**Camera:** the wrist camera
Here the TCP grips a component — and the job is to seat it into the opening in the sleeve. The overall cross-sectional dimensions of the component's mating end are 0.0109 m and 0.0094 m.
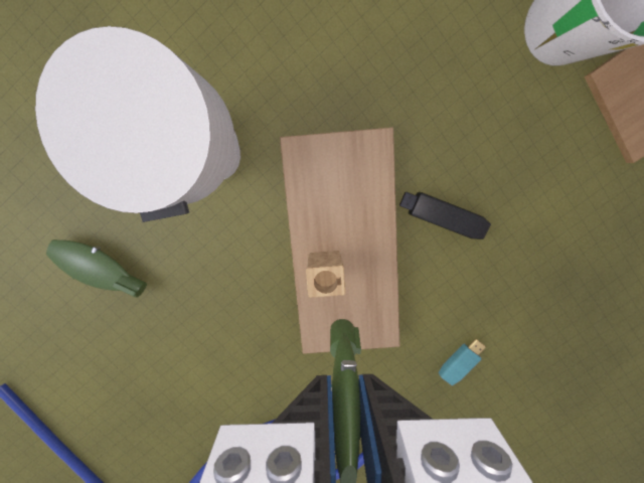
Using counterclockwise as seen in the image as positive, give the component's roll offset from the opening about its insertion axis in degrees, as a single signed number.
-8.5

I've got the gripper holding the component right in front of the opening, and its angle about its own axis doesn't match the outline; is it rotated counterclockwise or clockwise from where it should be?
It's rotated 8.5° clockwise from where it should be.

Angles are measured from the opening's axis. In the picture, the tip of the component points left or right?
right

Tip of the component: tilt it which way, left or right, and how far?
3.1° to the left

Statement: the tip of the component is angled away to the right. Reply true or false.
true

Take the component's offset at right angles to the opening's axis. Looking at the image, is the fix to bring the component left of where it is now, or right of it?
The fix is to bring it left.

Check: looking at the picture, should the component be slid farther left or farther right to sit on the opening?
Farther left

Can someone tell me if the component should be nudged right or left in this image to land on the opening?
It should be nudged left.

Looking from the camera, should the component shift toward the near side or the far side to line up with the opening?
Near side

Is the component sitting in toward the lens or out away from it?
out

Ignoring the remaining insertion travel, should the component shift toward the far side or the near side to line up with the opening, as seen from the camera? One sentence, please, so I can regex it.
It should shift toward the near side.

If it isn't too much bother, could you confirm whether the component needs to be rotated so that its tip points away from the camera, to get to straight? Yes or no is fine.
Yes

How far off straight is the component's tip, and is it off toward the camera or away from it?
10.0°, toward the camera
